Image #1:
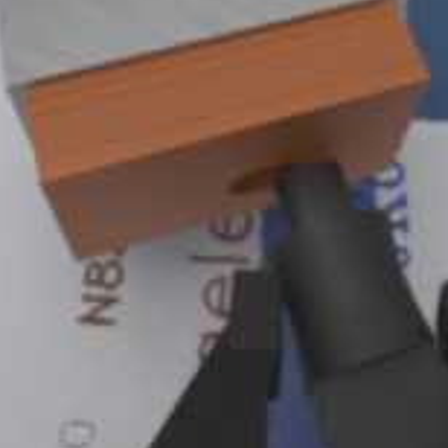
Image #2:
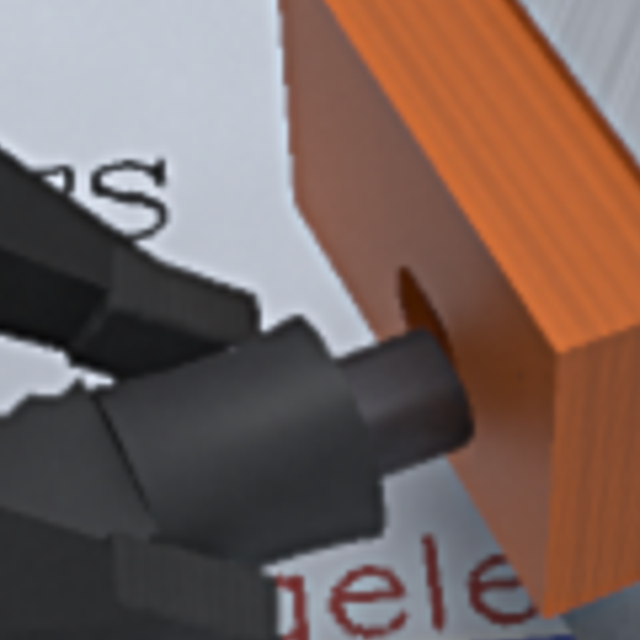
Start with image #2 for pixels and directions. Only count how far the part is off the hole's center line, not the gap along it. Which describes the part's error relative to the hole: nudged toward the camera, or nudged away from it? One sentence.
It's nudged toward the camera.
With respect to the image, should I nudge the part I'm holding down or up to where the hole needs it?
up
